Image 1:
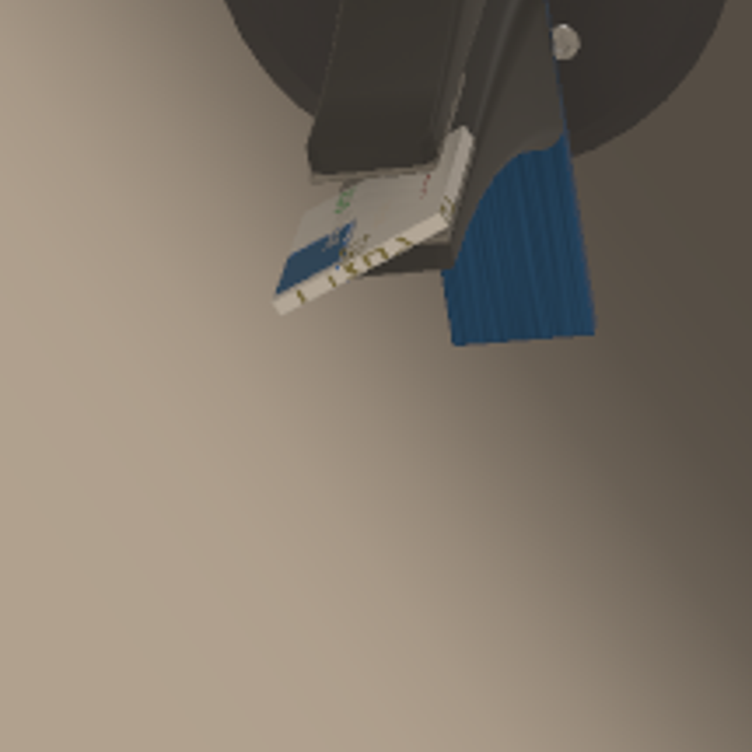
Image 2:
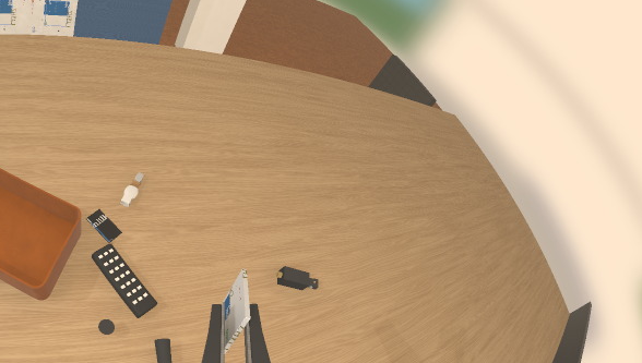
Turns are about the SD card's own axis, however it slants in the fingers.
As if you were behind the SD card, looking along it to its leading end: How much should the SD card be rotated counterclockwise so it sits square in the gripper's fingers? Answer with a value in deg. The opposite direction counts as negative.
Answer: 24

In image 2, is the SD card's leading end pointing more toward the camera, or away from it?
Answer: away

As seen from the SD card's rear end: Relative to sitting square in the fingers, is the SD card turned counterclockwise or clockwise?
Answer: clockwise

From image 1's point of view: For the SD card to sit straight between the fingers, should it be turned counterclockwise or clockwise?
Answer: clockwise
